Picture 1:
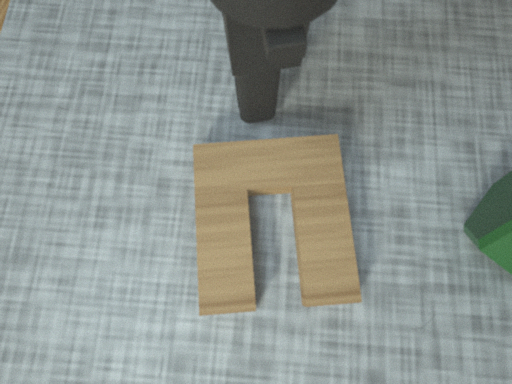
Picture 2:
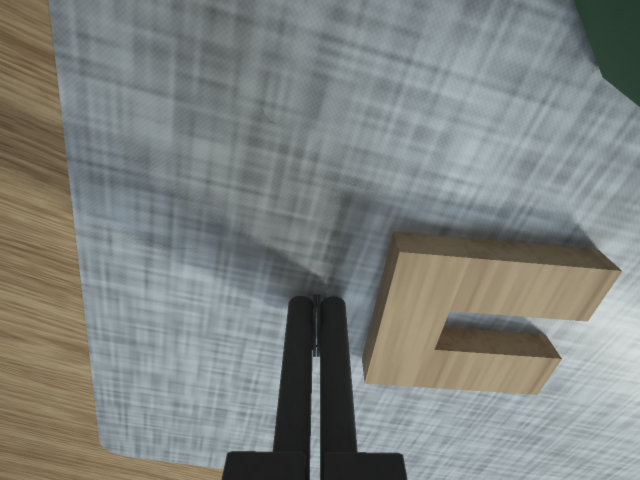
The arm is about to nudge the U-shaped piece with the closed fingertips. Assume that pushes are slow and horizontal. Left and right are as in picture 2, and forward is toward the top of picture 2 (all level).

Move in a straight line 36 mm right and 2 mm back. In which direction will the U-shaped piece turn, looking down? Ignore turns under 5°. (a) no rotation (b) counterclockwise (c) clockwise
a

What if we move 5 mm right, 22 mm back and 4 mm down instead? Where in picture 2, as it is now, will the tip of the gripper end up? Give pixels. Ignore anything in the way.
(327, 338)

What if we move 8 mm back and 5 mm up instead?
(316, 333)

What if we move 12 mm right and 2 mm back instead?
(345, 315)

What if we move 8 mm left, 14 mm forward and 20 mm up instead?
(294, 321)

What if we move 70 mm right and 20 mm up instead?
(497, 347)
